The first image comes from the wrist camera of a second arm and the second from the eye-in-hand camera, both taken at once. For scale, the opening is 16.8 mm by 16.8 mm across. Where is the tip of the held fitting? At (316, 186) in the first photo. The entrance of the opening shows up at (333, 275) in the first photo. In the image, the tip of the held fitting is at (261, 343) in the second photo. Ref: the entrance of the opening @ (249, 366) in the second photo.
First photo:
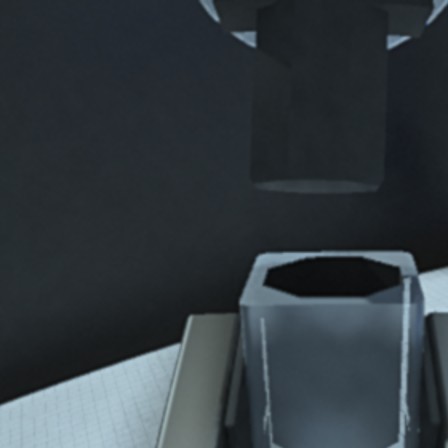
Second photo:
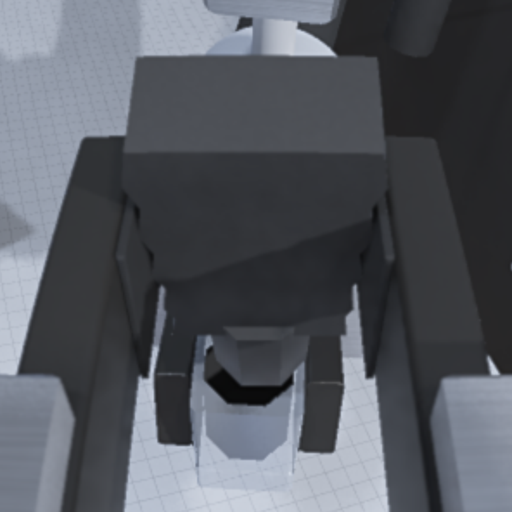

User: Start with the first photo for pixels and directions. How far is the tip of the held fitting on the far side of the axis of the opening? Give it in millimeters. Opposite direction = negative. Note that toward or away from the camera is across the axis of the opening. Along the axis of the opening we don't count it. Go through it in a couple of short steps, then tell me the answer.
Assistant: The first photo: tip at (316, 186), opening at (333, 275)
The second photo: tip at (261, 343), opening at (249, 366)
Let g be the gap along the axis, d the offset away from the first photo's camera, and s the offset to the right in the first photo
s ≈ -1.9 mm
In the first photo it looks 10.9 mm out along the axis: 0.95 g + 0.31 d = 10.9
In the second photo it looks 4.1 mm out along the axis: 0.55 g - 0.83 d - 0.01 s = 4.1
Solving: g = 10.8 mm, d = 2.2 mm
Answer: 2.2
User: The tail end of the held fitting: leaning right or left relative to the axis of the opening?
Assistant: Right
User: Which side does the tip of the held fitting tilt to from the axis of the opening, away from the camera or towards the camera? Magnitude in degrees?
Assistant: 17° towards
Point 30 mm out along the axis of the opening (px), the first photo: (332, 28)
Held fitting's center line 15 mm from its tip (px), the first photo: (320, 68)
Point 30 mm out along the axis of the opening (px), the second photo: (253, 260)
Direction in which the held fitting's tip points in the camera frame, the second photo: [-0.06, 0.38, 0.92]
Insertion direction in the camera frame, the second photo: [-0.10, 0.63, 0.77]
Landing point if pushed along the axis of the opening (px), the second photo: (259, 377)
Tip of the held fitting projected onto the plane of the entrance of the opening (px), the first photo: (317, 270)
